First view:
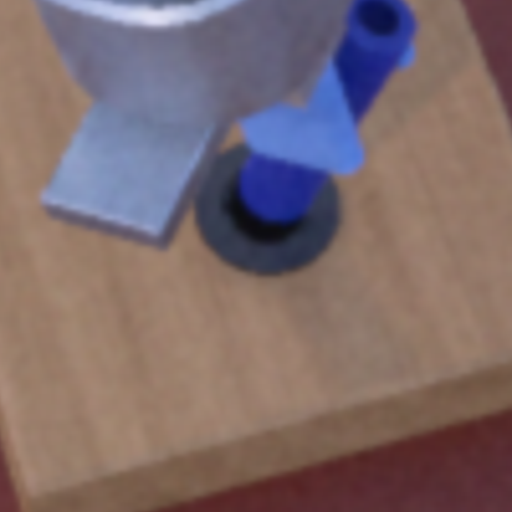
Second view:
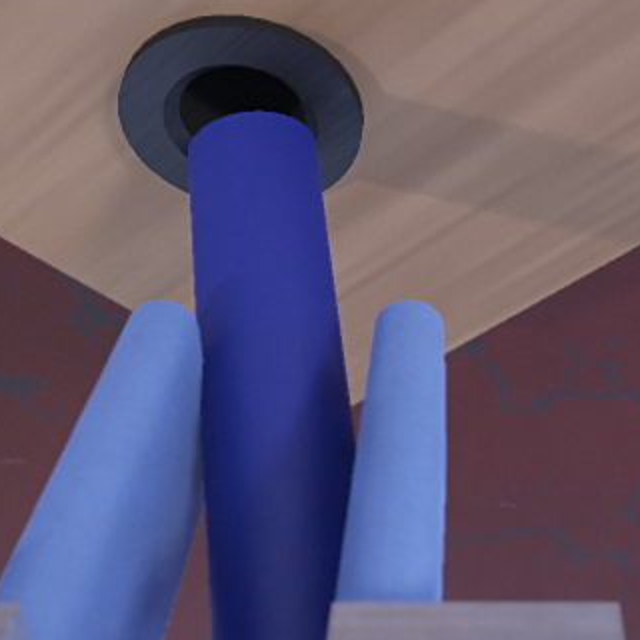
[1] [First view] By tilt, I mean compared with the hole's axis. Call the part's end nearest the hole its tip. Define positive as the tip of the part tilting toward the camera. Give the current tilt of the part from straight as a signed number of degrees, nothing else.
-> 7
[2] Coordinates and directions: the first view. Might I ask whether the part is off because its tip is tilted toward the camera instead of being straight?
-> Yes
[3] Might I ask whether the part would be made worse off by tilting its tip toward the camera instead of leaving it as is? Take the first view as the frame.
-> Yes
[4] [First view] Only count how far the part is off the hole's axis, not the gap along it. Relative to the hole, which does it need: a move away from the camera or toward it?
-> toward
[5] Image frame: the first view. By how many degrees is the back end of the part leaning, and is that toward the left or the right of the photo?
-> 13°, toward the right.
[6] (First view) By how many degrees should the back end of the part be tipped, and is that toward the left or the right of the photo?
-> 13°, toward the left.
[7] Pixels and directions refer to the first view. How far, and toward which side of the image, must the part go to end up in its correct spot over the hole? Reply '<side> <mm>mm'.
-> left 1.1mm
